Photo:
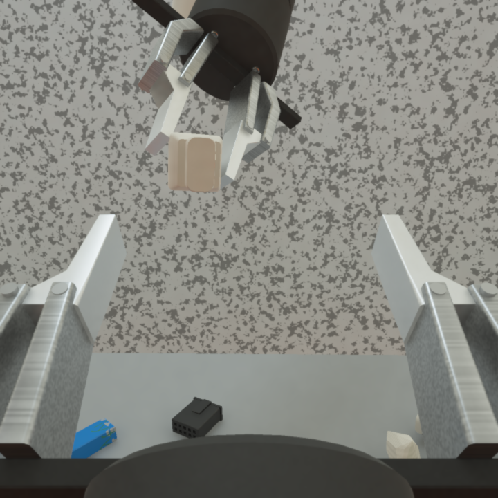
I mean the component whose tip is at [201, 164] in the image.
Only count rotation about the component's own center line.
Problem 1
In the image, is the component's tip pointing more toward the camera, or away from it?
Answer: Toward
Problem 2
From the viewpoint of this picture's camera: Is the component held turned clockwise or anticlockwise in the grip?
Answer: Anticlockwise
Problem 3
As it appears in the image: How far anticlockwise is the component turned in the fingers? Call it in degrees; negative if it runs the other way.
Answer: 29
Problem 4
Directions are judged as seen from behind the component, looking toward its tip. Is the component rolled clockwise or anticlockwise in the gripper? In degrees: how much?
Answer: 29° clockwise
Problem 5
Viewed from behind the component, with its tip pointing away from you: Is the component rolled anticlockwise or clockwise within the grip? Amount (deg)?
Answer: 29° clockwise
